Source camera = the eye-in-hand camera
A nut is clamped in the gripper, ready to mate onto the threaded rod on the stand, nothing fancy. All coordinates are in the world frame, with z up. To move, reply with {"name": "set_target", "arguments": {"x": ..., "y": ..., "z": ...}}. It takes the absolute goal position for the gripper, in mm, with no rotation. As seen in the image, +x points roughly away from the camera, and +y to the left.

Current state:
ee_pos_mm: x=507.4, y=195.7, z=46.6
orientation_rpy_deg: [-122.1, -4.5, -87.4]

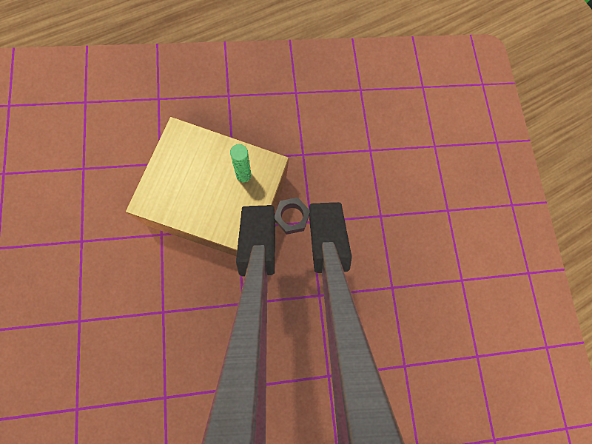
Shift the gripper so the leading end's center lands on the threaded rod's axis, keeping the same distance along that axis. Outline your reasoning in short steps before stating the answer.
Now at x=507.4, y=195.7, z=46.6
Move by x=21.9, y=17.4, z=0.0
x: 507.4 + 21.9 = 529.3
y: 195.7 + 17.4 = 213.1
z: 46.6 + 0.0 = 46.6
So: {"name": "set_target", "arguments": {"x": 529.3, "y": 213.1, "z": 46.6}}
